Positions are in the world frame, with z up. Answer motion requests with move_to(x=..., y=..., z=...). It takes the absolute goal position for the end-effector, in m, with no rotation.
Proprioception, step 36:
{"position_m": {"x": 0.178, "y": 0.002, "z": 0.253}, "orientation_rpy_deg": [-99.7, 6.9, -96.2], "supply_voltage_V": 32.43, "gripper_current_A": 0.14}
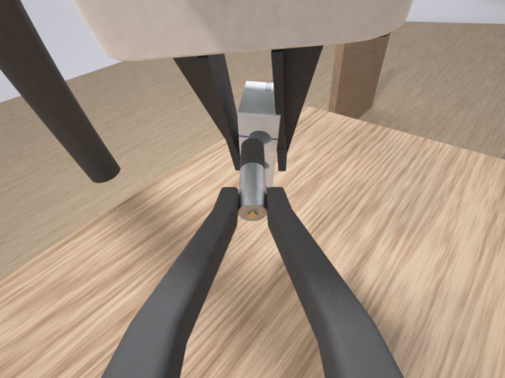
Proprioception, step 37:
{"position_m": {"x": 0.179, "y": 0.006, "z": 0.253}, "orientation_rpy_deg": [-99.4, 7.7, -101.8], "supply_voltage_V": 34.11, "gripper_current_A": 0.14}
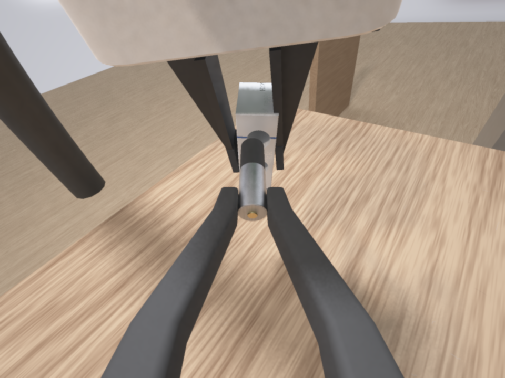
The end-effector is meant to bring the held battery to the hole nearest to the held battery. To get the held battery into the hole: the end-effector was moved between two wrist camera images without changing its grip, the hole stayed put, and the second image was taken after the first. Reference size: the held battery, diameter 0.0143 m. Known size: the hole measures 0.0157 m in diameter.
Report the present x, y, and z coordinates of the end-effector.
{"x": 0.179, "y": 0.006, "z": 0.253}

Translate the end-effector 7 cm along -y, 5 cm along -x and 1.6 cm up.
move_to(x=0.129, y=-0.064, z=0.269)

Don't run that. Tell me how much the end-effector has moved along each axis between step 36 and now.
{"x": 0.001, "y": 0.004, "z": 0.000}

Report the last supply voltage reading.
34.11 V
